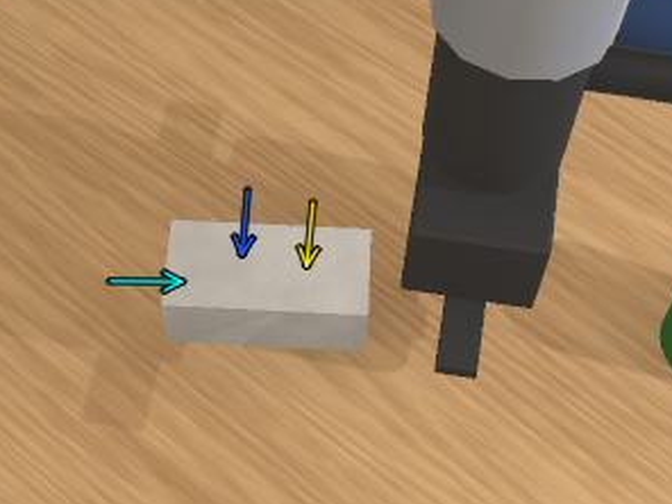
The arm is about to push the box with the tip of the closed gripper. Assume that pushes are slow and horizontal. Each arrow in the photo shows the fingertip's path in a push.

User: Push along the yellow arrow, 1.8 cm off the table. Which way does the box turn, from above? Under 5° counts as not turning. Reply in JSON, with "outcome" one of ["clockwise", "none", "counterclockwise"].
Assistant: {"outcome": "clockwise"}
